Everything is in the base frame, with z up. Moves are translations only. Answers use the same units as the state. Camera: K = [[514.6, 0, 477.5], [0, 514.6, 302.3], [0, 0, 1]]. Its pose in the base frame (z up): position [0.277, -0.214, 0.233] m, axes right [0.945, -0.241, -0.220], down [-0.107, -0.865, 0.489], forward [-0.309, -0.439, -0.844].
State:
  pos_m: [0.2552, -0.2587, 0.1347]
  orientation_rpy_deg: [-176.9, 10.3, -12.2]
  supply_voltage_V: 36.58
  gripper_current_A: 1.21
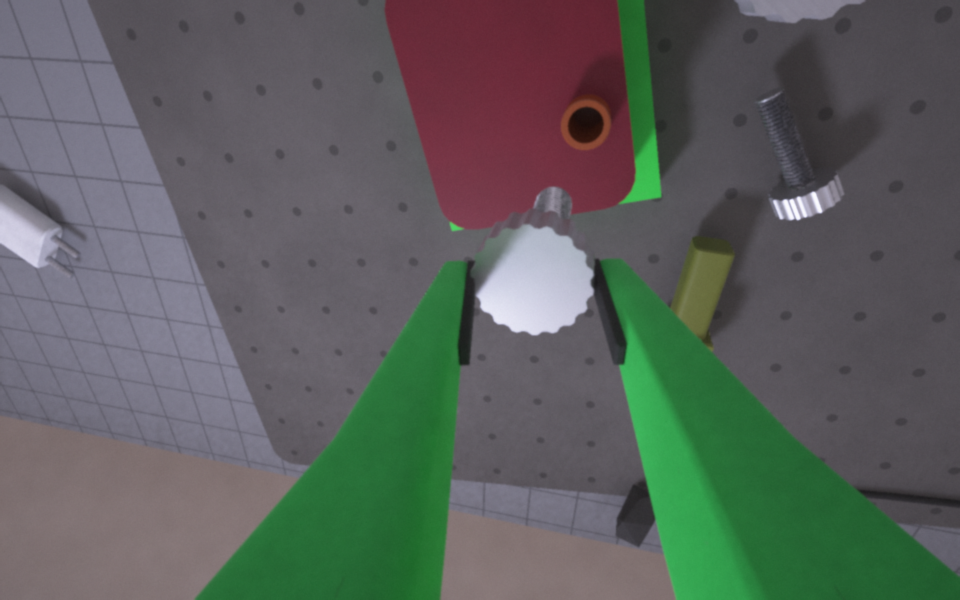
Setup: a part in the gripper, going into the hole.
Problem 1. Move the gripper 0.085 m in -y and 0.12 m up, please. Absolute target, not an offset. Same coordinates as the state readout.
[0.2552, -0.3437, 0.2547]
